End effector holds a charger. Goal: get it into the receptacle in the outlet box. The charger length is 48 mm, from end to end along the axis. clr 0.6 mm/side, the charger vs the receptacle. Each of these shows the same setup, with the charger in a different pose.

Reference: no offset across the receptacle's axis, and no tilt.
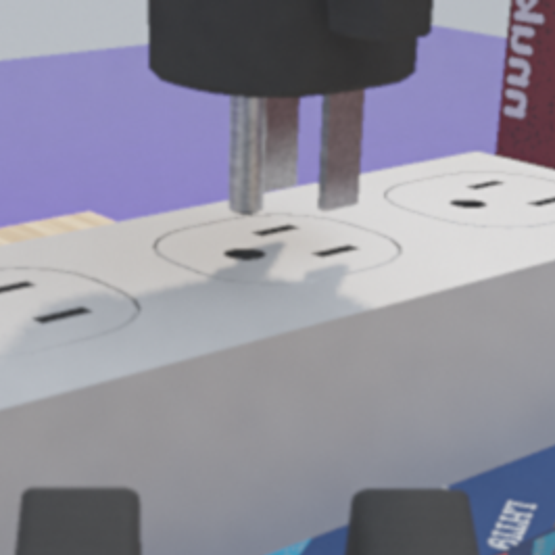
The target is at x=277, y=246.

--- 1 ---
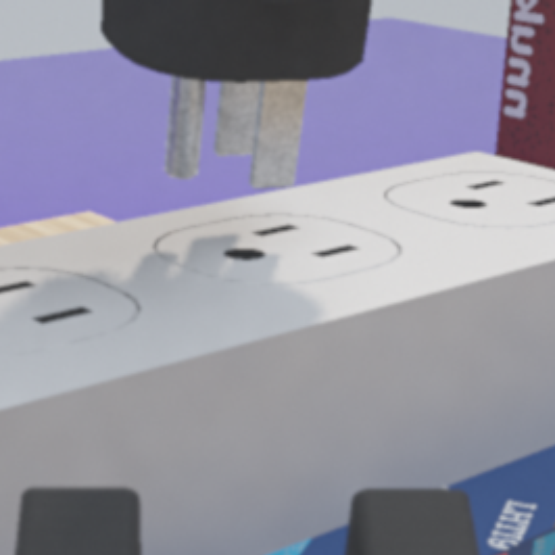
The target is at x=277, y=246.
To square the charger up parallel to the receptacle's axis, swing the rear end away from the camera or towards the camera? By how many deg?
7° away
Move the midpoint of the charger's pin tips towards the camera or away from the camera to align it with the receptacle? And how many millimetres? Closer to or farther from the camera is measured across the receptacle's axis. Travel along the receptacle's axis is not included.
8 mm towards
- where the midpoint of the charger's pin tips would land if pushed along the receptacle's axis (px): x=218, y=229
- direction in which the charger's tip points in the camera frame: [-0.10, 0.83, 0.56]

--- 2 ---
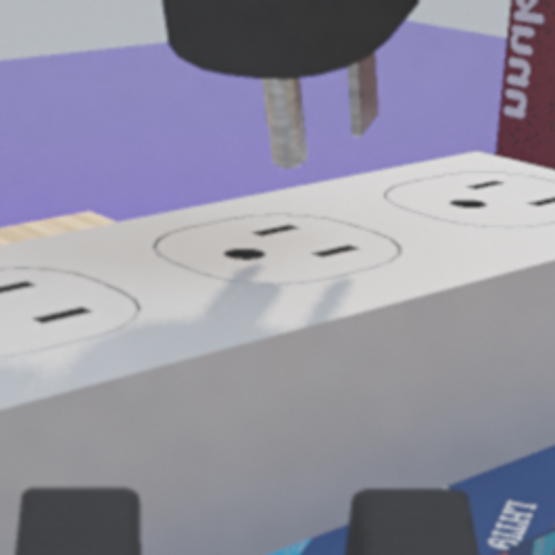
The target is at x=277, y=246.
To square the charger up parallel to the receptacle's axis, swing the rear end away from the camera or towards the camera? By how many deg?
16° away
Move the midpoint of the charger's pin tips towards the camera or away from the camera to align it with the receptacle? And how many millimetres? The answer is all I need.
4 mm towards
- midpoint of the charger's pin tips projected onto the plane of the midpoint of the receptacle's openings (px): x=303, y=240
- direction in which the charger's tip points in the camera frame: [0.12, 0.72, 0.68]

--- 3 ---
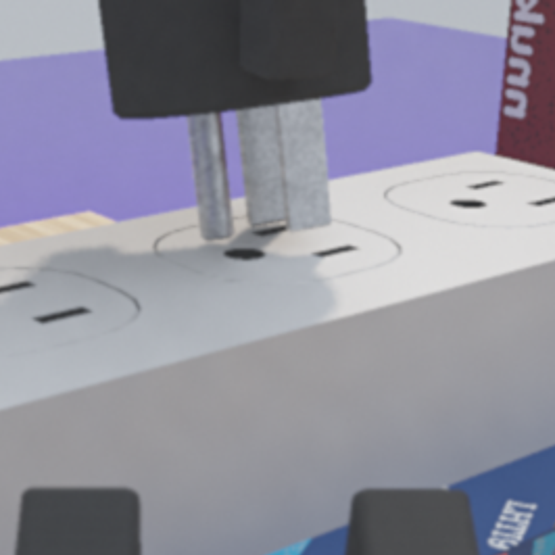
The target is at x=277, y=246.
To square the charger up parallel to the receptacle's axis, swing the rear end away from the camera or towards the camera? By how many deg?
8° towards
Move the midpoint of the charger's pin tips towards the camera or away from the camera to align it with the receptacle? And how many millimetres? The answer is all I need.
3 mm towards
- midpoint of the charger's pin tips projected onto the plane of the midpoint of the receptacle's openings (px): x=256, y=240
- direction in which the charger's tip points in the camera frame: [0.11, 0.94, 0.32]

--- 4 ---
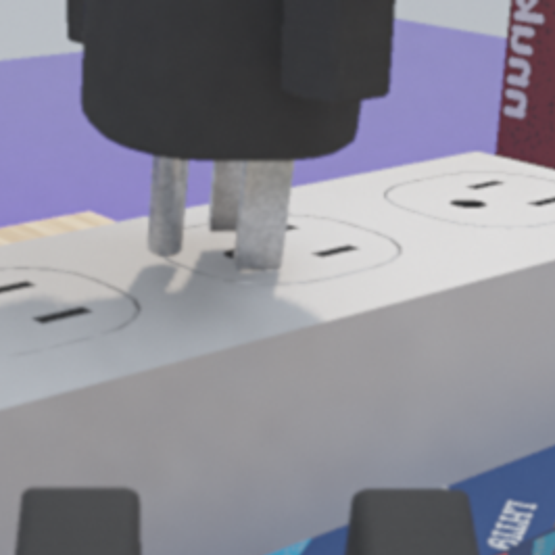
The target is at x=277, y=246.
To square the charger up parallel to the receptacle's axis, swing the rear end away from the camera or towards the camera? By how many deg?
6° away
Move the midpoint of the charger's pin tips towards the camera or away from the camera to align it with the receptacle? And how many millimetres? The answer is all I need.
7 mm away
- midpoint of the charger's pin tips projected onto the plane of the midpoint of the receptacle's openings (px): x=206, y=260
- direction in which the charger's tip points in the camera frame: [-0.09, 0.83, 0.54]

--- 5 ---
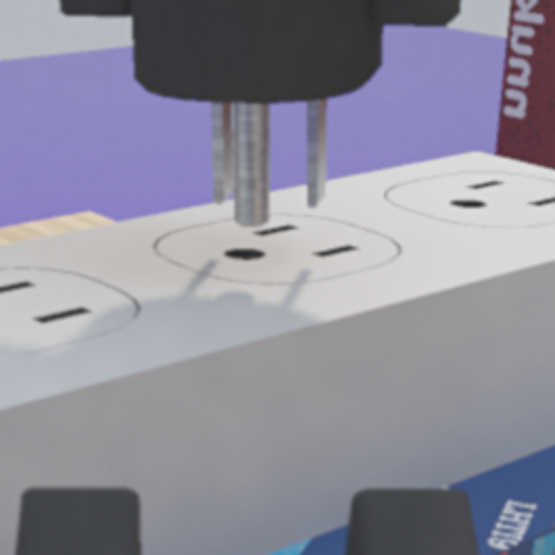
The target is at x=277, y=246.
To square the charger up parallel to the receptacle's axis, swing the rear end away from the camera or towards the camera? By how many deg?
0°
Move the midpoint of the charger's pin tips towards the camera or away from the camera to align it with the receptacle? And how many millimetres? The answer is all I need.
7 mm away
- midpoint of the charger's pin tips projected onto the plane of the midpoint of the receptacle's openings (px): x=260, y=261
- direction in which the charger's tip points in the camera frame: [0.02, 0.89, 0.46]

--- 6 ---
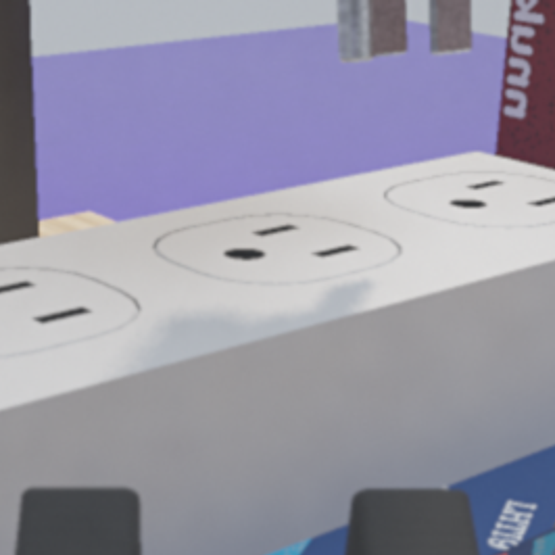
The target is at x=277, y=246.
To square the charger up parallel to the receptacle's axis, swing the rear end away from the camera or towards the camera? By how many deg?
7° towards
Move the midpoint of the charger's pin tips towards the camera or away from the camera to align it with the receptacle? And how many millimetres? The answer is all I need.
7 mm towards
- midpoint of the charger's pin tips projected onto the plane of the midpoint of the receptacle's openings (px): x=378, y=235
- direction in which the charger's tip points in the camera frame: [0.08, 0.94, 0.33]

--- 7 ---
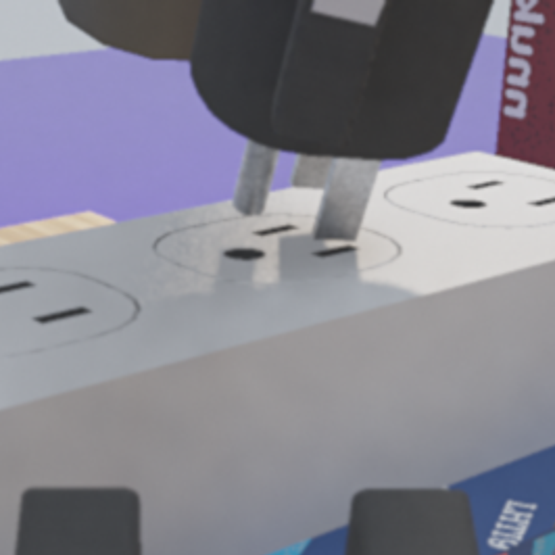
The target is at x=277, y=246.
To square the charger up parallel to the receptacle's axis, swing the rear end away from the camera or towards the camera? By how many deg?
17° away
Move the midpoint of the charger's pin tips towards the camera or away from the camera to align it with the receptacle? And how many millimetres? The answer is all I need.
6 mm towards
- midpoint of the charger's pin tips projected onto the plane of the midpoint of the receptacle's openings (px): x=286, y=235
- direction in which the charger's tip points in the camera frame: [-0.20, 0.70, 0.69]
